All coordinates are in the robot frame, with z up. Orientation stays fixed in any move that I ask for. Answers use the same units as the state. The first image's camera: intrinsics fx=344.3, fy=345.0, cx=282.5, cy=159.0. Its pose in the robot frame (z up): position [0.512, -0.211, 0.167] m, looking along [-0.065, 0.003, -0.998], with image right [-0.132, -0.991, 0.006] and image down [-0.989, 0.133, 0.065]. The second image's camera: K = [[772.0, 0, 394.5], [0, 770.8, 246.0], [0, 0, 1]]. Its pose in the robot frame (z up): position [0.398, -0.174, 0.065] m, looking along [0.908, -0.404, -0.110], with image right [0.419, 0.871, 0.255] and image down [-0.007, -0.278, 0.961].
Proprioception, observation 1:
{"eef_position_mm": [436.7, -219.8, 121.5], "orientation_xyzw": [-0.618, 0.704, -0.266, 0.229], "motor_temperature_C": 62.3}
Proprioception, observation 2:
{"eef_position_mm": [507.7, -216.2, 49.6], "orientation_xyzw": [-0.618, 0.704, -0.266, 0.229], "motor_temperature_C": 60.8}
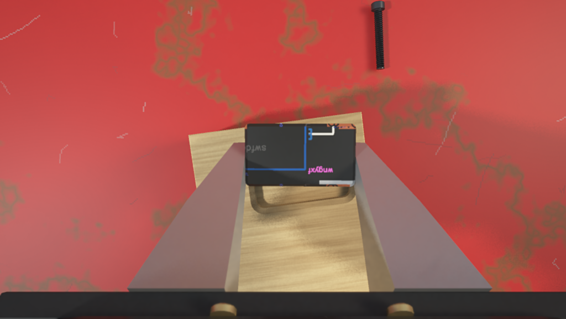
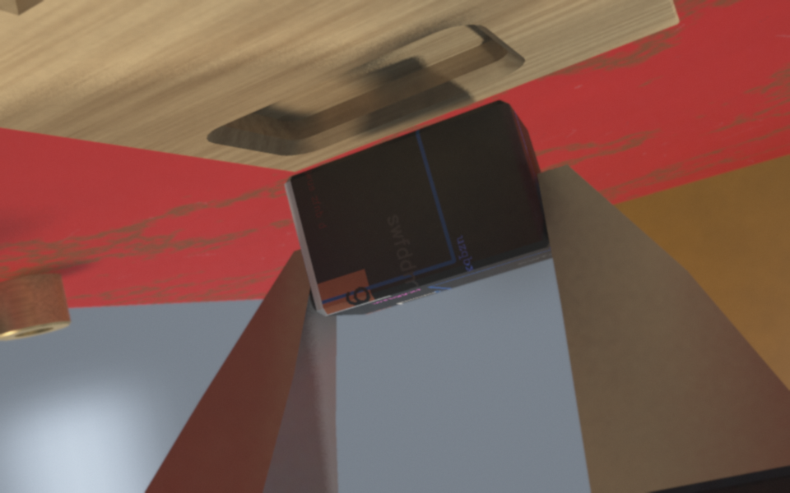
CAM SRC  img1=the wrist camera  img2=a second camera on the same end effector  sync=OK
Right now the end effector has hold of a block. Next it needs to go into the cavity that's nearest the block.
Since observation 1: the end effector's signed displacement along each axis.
[71.0, 3.6, -71.9]
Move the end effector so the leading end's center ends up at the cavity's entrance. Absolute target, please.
[497.7, -216.2, 43.1]
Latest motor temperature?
60.8 C
